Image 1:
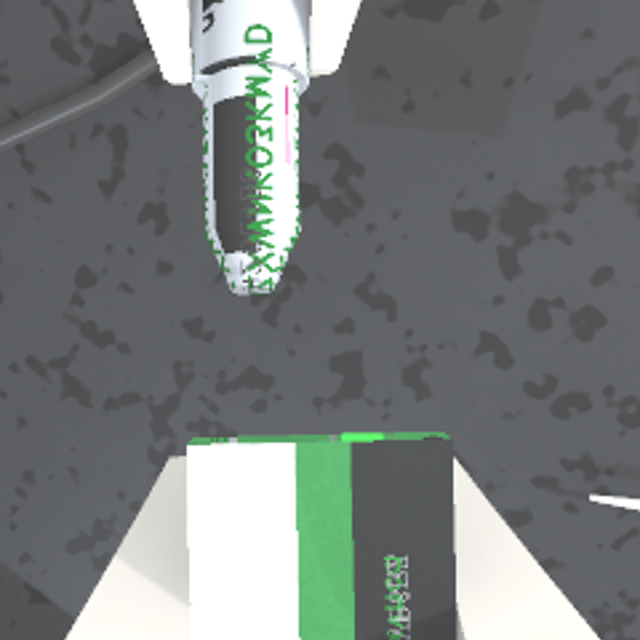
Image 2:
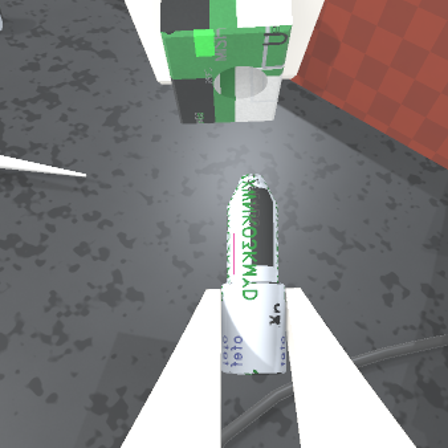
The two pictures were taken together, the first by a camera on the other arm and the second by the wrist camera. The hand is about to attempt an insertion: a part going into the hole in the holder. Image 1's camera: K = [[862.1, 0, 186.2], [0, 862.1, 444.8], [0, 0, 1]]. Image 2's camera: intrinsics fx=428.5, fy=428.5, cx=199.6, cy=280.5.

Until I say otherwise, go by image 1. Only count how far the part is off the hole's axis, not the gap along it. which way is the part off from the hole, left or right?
left

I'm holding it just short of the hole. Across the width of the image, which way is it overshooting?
To the left.

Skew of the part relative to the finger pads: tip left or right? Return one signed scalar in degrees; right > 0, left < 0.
-1

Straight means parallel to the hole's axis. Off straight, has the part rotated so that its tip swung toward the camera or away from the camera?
Toward the camera

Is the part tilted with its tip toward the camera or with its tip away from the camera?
It's tilted 2° with its tip toward the camera.

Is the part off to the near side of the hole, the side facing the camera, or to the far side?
far

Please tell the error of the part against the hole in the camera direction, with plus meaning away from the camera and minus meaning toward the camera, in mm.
+12 mm

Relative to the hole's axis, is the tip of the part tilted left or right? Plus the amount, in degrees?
1° left

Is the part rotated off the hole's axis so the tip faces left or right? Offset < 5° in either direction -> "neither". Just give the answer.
neither
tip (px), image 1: (252, 290)
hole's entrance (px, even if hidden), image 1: (279, 438)
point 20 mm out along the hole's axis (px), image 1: (275, 303)
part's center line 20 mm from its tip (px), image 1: (251, 169)
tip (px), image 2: (252, 177)
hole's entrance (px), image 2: (240, 83)
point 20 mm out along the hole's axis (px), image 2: (241, 147)
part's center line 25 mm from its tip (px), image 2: (252, 256)
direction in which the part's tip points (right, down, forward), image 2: [0.01, -0.99, 0.12]
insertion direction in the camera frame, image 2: [0.00, -0.99, 0.15]
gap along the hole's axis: 24 mm
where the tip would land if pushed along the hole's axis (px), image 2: (250, 105)
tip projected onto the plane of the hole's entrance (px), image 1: (256, 439)

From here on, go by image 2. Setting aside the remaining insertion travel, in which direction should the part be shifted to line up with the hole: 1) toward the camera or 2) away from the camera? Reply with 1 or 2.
1
